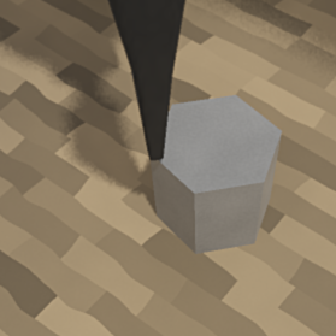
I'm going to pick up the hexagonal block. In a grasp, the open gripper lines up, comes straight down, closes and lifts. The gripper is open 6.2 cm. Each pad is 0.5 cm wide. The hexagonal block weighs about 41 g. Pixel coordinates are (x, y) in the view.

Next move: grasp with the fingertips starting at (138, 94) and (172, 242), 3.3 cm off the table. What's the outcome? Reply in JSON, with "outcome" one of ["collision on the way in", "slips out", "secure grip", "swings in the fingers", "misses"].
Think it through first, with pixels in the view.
Way in: clear.
The fingers overlap it by 0.3 cm from their tips.
They meet a corner or a slope.
That's too steep for friction to hold.
Answer: {"outcome": "slips out"}
